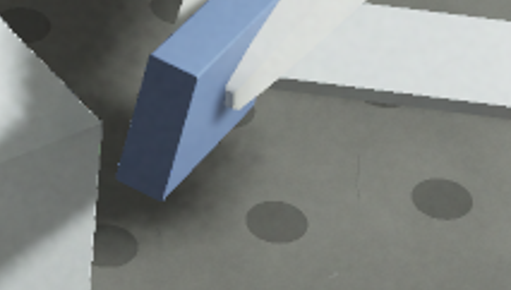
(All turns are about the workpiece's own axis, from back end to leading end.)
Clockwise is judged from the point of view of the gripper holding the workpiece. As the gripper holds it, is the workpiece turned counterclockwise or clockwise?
counterclockwise

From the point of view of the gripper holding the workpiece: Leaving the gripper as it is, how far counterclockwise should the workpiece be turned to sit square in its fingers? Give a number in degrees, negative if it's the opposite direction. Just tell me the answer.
-5
